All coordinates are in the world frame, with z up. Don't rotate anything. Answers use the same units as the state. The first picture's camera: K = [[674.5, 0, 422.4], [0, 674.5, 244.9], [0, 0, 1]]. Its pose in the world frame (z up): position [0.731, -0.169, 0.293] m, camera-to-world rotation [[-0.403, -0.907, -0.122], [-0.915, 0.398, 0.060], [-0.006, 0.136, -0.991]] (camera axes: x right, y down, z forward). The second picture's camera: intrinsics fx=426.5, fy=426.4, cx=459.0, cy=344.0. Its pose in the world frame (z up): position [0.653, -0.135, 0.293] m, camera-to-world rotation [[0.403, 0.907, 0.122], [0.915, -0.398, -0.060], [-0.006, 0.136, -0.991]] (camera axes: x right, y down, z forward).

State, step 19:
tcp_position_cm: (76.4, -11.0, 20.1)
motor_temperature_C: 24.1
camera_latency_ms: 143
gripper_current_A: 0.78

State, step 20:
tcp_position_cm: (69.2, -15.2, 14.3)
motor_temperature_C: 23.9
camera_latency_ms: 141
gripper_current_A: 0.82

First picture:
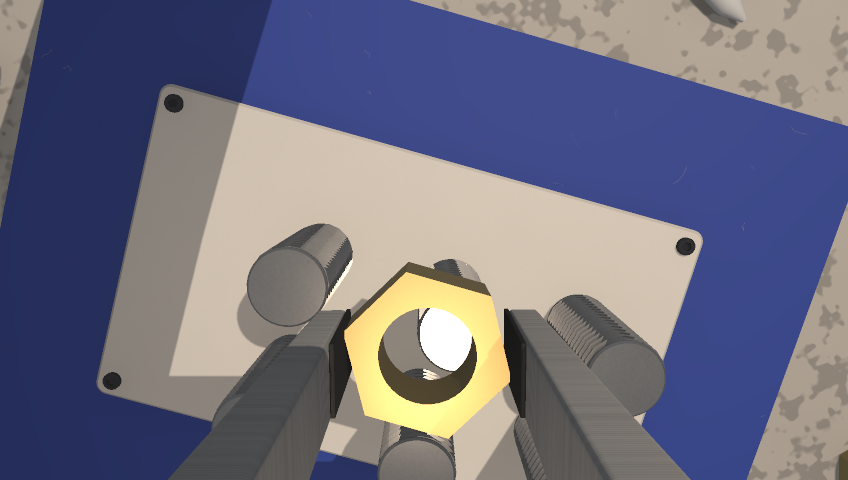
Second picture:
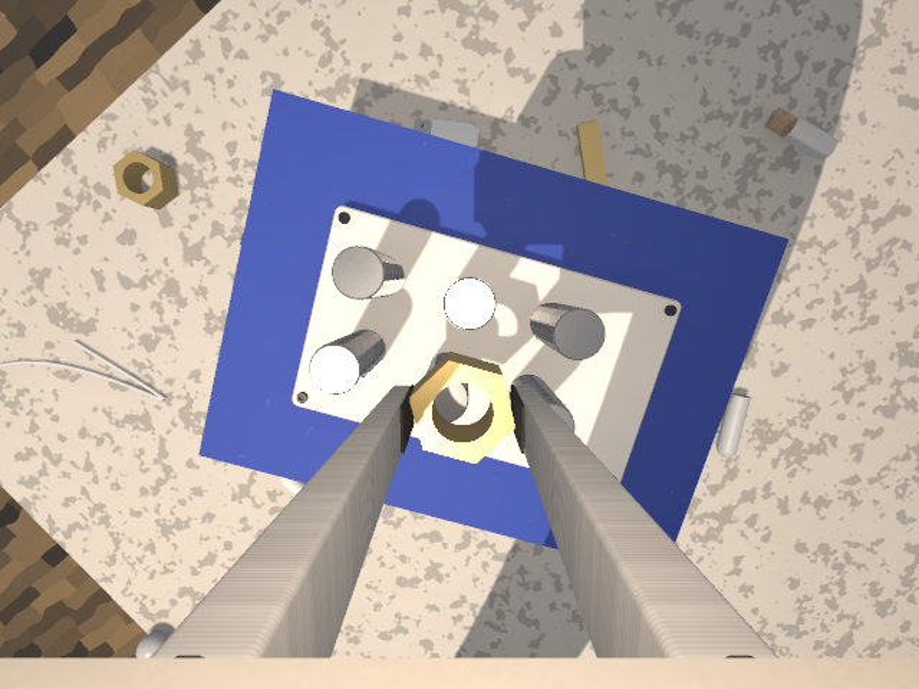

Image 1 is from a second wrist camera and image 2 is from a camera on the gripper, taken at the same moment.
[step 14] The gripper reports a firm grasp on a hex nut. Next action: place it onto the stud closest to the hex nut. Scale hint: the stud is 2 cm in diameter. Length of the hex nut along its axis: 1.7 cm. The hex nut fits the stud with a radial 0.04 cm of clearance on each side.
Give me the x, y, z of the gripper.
(69.2, -15.2, 14.3)
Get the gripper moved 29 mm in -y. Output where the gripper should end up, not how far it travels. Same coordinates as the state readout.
(69.2, -18.1, 14.3)
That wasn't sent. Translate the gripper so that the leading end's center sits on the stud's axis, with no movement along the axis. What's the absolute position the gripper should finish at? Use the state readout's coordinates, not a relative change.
(69.0, -15.9, 14.3)
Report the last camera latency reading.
141 ms
